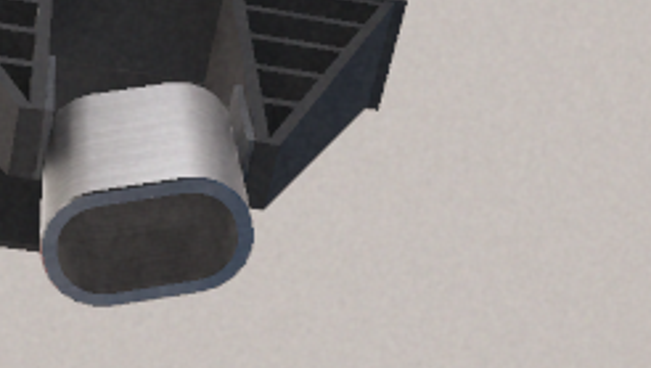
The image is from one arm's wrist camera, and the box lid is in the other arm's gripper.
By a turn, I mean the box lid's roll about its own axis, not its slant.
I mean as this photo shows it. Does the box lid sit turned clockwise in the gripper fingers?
no
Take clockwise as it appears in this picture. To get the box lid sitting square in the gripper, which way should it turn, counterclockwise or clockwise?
clockwise
